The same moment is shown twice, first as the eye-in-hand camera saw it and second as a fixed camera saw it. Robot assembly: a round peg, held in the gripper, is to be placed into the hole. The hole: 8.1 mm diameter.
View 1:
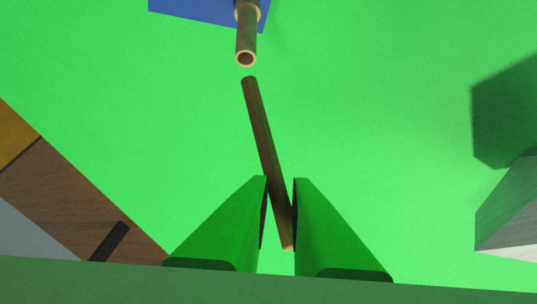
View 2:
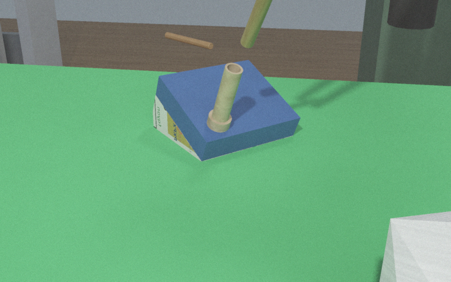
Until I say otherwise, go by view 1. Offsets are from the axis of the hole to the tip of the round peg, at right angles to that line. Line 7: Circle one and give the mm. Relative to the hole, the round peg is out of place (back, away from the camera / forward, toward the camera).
Forward, toward the camera, 2.6 mm
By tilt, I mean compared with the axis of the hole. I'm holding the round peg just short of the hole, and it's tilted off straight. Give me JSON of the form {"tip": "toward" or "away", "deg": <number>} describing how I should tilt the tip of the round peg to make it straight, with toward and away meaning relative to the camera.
{"tip": "away", "deg": 11}
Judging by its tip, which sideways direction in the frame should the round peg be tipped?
Right
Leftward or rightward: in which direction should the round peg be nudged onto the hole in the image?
Leftward
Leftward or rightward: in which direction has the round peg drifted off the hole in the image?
Rightward
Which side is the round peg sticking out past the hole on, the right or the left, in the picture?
right
